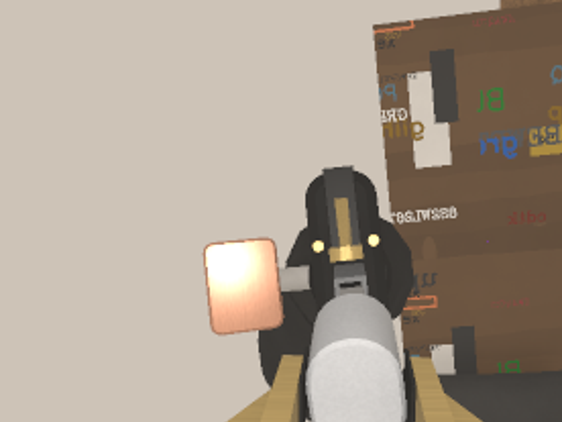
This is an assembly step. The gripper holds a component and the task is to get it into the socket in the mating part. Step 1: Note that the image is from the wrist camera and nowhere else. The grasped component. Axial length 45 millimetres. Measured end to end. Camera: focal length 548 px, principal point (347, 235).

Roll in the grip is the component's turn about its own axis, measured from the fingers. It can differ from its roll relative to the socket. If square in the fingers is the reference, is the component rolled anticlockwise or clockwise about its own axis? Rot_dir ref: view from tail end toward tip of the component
Anticlockwise
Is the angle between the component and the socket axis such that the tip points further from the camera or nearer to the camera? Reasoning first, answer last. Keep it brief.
If it were straight, the component would be seen about 17° from end-on
It's seen about 22° from end-on
Its tail end leans 22 - 17 = 5° further from the camera, so its tip points nearer to the camera
So: Nearer
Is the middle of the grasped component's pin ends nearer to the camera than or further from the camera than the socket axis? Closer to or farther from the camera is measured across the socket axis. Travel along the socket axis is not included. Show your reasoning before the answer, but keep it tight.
Tip at (355, 311), socket at (352, 305)
Gap along the axis ≈ 17.9 mm
Pushed straight in, it lands at (353, 294)
Its miss has a component of 10.9 px nearer to the camera
Scale that way ≈ 3.19 px/mm
Offset = 10.9 / 3.19 = 3.4 mm
So: Nearer
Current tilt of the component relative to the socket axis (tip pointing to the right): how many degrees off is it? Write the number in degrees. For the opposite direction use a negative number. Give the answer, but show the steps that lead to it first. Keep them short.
Tip at (355, 311)
30 mm back along its center line: (355, 362)
If it were straight, that would be at (359, 351)
The difference has a component of 4.3 px to the left
At about 4.58 px/mm, that's 4.3 / 4.58 = 0.9 mm
Its tail end leans asin(0.9 / 30) = 2° that way, so its tip points to the right
So: 2
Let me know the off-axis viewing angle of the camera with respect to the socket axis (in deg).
16°
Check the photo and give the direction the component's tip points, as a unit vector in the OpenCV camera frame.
[0.01, -0.24, 0.97]
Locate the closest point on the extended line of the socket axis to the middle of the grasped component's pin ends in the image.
(354, 323)
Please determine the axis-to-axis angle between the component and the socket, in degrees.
5°
